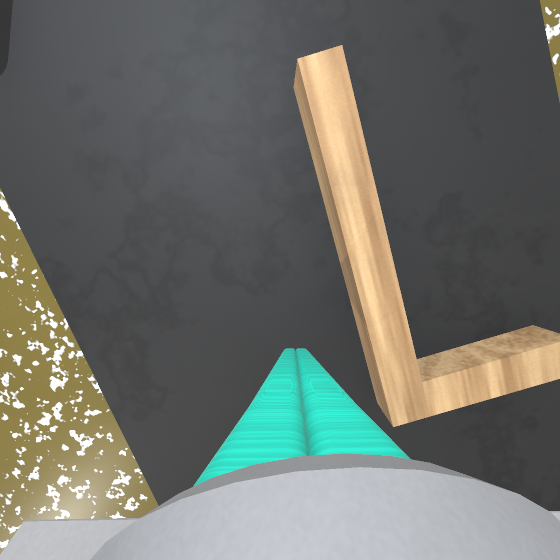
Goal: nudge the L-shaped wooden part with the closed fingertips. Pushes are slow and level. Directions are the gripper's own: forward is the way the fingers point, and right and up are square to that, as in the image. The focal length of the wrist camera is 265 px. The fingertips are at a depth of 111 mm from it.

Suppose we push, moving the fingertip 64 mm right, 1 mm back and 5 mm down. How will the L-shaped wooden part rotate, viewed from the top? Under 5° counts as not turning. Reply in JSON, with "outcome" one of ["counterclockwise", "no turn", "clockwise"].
{"outcome": "counterclockwise"}

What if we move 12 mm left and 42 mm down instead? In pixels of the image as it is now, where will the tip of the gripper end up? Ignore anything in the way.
(267, 423)

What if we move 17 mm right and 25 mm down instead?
(330, 396)

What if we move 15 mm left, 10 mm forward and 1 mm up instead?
(261, 336)
